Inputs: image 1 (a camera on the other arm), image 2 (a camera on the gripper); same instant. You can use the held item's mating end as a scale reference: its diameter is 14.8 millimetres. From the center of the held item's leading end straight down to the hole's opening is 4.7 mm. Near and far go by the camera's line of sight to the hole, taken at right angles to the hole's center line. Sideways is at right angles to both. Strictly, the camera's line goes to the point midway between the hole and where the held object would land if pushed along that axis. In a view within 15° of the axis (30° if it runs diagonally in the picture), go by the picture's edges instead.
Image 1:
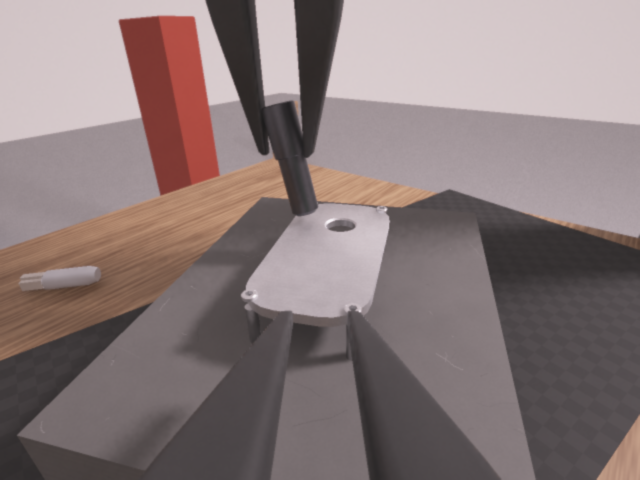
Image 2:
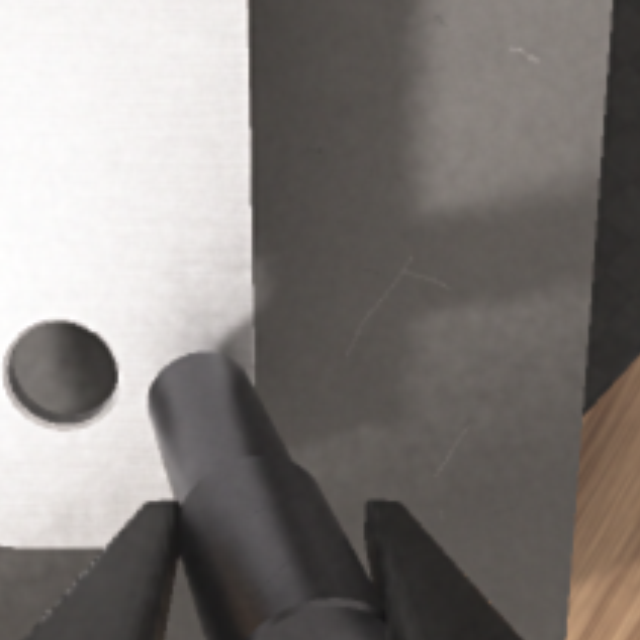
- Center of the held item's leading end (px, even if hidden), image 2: (197, 394)

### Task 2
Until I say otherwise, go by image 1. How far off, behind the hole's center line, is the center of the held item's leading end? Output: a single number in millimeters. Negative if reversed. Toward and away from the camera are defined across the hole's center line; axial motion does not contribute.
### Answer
6

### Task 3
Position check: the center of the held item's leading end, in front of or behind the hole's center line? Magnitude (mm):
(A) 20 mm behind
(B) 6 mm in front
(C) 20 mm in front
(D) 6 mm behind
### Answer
D

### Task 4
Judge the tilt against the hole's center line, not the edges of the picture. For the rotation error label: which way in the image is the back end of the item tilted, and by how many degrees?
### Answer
Left, 12.3°

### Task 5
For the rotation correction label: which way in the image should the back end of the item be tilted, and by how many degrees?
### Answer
Right, 12.3°
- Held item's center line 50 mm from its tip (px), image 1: (281, 119)

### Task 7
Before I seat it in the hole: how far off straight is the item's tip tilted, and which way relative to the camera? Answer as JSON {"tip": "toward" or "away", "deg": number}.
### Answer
{"tip": "toward", "deg": 10.0}

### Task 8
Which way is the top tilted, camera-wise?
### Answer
Away from the camera.
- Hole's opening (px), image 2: (62, 375)
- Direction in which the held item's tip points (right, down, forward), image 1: [0.24, 0.92, 0.31]
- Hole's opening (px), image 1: (340, 224)
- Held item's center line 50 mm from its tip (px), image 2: (294, 627)
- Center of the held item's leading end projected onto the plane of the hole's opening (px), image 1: (306, 220)
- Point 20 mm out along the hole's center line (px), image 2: (32, 432)
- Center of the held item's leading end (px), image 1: (306, 212)
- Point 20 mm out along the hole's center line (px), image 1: (340, 189)
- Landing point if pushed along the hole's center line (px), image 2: (199, 382)

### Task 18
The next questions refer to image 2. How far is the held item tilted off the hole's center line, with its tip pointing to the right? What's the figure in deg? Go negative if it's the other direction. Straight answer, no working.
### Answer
-15.7

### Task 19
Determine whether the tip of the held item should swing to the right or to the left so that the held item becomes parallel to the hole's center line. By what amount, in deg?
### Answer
Right, 15.7°

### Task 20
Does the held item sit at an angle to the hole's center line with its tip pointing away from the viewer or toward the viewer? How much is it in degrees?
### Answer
Toward, 0.9°

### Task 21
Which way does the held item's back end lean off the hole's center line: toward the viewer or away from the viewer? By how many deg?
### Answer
Away, 0.9°
